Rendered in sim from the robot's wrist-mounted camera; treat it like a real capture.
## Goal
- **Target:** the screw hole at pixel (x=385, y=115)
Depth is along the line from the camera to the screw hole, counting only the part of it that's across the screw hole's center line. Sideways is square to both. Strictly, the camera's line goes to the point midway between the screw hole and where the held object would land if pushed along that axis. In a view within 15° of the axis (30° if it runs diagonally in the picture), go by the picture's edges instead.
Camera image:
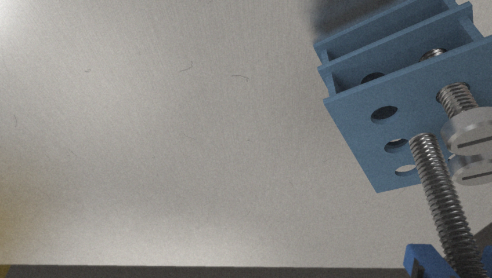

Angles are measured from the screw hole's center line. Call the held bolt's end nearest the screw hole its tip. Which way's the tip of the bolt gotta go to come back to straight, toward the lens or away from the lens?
Away
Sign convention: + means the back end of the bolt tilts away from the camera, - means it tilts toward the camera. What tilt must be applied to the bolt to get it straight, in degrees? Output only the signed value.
-5
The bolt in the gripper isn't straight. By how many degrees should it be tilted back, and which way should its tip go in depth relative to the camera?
5°, tip away from the camera
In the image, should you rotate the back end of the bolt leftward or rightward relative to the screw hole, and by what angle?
Rightward, 3°
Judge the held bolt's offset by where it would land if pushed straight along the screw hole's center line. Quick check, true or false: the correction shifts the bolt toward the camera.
True
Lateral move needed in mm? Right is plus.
-9 mm
